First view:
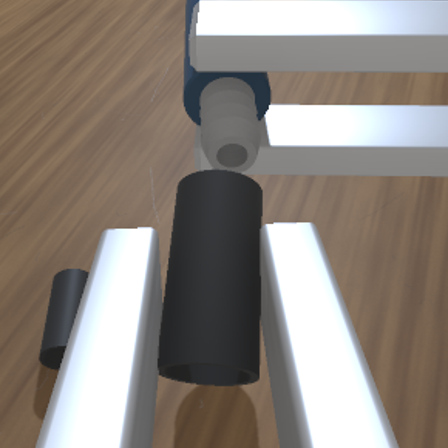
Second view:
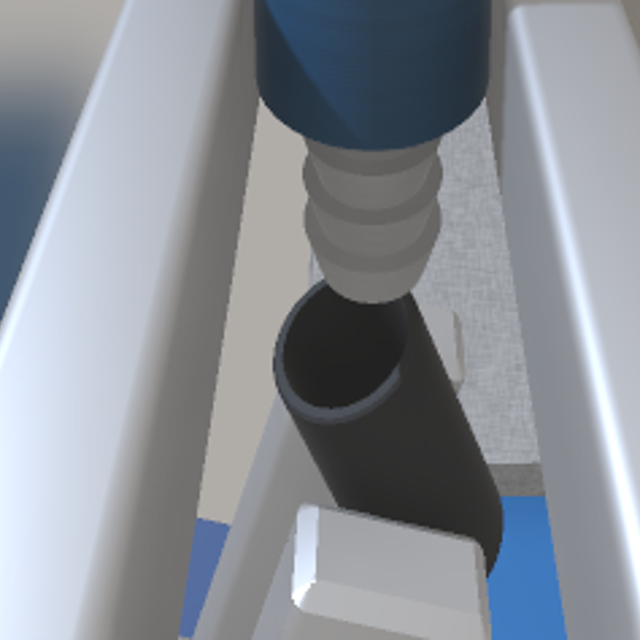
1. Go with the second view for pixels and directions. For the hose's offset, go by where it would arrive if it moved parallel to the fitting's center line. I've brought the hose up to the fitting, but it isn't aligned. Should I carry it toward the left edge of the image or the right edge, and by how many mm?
The right edge, 2.6 mm
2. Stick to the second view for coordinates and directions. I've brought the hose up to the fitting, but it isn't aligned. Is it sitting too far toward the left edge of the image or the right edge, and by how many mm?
The left edge, 2.6 mm
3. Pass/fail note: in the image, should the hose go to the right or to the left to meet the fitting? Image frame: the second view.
To the right
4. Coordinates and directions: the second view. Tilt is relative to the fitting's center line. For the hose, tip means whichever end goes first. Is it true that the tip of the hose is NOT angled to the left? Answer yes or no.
no
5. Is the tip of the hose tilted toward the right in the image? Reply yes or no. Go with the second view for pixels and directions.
no
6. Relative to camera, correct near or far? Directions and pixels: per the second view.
Near
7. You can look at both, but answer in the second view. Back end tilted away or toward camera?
away
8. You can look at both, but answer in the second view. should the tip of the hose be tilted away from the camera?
yes
